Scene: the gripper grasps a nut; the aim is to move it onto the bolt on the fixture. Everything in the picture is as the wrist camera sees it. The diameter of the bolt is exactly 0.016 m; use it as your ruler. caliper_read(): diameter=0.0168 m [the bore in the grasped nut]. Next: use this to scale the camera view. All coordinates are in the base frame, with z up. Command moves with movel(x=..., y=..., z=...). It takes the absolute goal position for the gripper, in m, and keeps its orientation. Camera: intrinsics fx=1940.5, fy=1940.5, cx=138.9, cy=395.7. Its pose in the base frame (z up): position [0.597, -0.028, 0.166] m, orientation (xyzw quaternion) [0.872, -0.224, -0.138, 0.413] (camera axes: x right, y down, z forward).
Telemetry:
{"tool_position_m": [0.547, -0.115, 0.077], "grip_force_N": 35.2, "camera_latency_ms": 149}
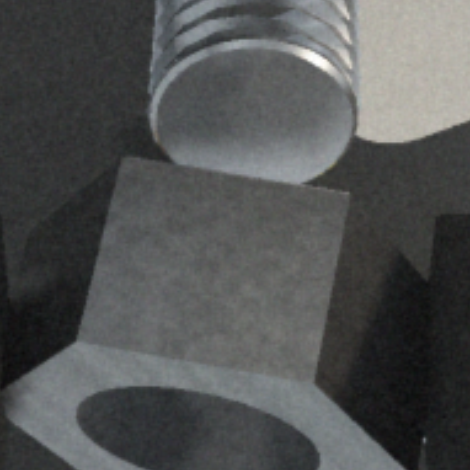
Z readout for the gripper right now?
0.077 m
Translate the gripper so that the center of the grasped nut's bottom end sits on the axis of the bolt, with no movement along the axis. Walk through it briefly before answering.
Now at [0.547, -0.115, 0.077]
Move by [0.001, 0.000, 0.000]
x: 0.547 + 0.001 = 0.548
y: -0.115 + 0.000 = -0.115
z: 0.077 + 0.000 = 0.077
=> movel(x=0.548, y=-0.115, z=0.077)
